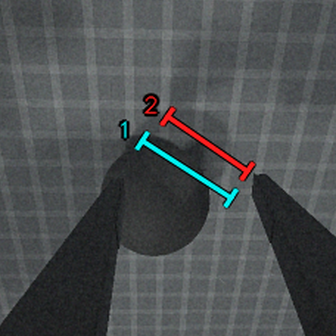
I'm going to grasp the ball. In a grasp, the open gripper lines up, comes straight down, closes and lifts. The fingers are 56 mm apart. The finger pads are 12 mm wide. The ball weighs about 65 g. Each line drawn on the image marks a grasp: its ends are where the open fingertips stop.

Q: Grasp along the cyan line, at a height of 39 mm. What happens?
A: It slips out as the fingers close.
